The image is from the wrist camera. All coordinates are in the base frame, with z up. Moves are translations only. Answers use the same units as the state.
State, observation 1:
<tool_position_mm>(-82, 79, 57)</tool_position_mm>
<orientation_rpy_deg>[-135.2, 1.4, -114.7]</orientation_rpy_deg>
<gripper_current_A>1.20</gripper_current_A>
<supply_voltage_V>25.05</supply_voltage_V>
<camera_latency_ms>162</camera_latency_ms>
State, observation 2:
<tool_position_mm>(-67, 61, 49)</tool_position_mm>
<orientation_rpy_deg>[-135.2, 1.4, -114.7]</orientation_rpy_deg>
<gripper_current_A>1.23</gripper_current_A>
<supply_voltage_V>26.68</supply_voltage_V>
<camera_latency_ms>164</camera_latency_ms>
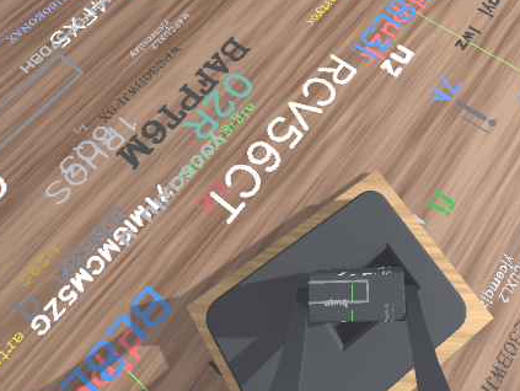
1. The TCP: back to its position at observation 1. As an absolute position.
(-82, 79, 57)
